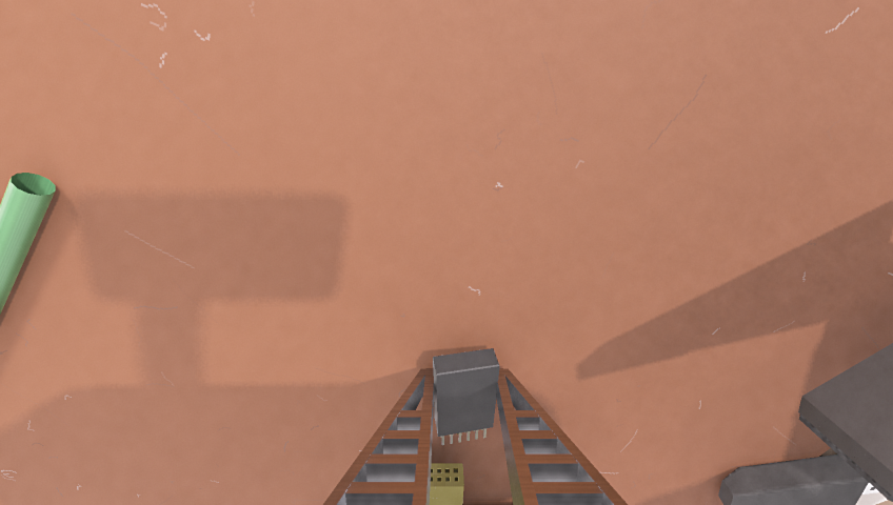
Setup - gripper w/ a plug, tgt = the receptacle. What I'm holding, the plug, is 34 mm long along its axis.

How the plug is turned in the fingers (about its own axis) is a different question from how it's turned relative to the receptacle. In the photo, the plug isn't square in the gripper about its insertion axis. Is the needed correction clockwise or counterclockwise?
Clockwise

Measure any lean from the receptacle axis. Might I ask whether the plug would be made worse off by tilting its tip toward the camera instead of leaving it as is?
No

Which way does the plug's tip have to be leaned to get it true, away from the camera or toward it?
Toward

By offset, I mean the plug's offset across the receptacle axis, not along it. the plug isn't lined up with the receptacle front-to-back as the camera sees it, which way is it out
back, away from the camera

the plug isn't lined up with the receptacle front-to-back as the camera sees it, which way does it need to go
forward, toward the camera

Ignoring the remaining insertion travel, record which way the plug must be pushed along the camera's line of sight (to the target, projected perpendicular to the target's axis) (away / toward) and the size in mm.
Toward, 6 mm

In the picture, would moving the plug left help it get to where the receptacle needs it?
Yes

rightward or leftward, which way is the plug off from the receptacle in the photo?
rightward

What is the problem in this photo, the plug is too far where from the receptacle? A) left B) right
B

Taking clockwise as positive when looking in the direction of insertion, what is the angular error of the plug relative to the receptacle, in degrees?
-9°

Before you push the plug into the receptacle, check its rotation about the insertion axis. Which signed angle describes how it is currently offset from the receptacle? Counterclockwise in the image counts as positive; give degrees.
+9°

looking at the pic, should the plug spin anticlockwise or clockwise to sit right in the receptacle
clockwise
